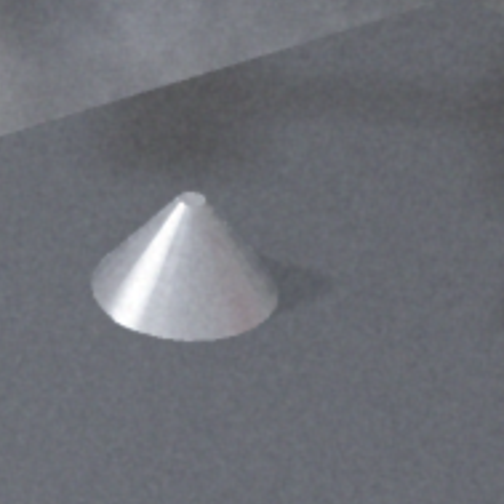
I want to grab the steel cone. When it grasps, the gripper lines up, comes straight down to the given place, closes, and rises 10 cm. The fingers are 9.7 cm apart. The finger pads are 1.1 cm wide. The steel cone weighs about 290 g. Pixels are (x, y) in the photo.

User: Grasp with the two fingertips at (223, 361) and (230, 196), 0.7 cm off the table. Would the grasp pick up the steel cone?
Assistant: No.
